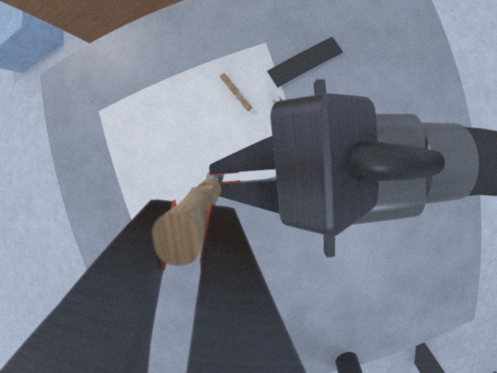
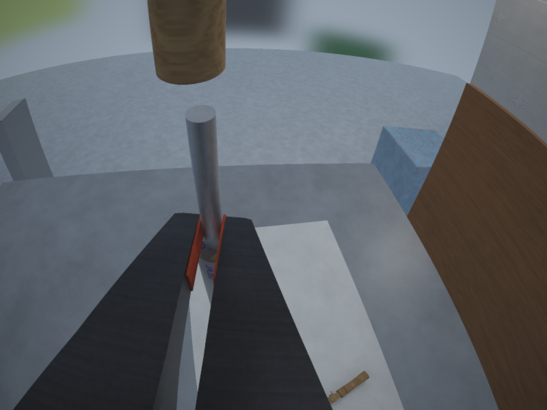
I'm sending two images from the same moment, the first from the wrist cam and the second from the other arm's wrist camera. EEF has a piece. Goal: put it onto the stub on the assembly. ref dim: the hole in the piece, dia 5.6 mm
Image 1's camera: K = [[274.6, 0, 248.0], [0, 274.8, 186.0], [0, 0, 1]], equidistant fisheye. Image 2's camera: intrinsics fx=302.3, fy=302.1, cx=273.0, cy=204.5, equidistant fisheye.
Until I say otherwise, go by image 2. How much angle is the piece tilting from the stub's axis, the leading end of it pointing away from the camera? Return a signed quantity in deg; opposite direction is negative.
-1
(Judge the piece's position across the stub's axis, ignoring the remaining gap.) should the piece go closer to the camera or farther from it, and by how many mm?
farther from the camera, 0.8 mm
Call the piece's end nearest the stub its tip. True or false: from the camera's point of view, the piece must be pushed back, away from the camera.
True
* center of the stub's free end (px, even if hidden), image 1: (209, 185)
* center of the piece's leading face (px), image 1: (210, 188)
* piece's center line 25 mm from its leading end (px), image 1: (204, 197)
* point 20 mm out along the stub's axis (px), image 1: (206, 190)
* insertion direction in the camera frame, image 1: [-0.06, -0.12, 0.99]
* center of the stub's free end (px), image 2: (200, 113)
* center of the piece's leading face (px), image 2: (190, 69)
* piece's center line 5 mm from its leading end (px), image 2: (188, 38)
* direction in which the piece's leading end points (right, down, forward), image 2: [-0.08, 0.62, 0.78]
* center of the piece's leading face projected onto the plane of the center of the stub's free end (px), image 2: (194, 116)
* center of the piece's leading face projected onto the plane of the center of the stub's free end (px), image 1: (211, 186)
